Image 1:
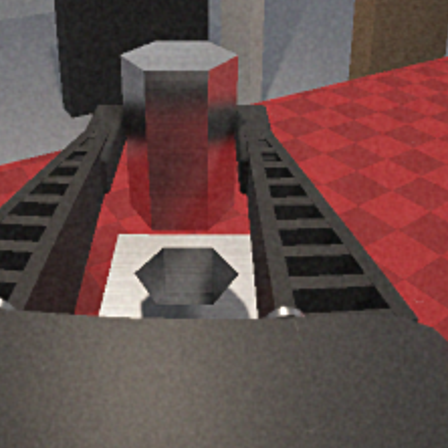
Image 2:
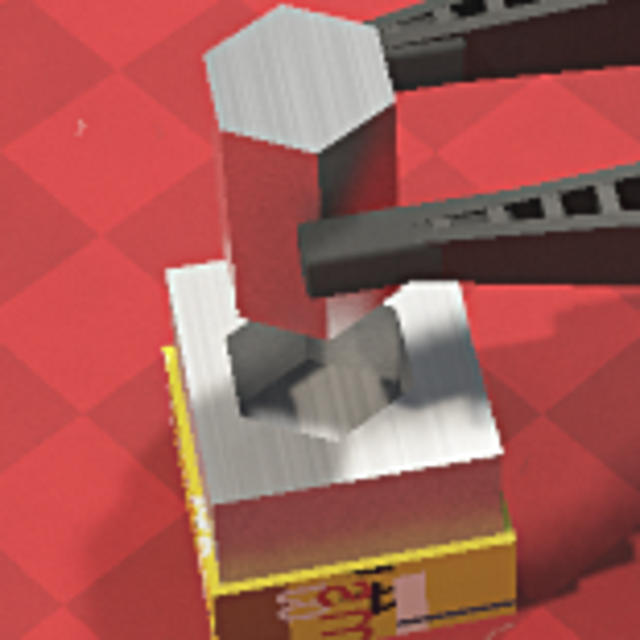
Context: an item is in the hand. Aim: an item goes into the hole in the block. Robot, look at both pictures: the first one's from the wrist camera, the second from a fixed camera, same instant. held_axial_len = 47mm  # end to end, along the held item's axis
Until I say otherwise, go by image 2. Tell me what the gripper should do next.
It's lined up and straight, so push it straight in.
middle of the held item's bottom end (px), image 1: (182, 205)
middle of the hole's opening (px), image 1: (186, 274)
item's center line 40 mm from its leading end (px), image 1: (179, 79)
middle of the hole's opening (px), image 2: (319, 361)
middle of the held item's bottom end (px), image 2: (311, 266)
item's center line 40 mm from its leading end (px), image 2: (301, 106)
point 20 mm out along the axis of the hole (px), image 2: (314, 288)
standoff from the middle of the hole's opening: 27 mm
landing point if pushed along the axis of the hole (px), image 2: (318, 365)
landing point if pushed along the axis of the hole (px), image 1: (184, 273)
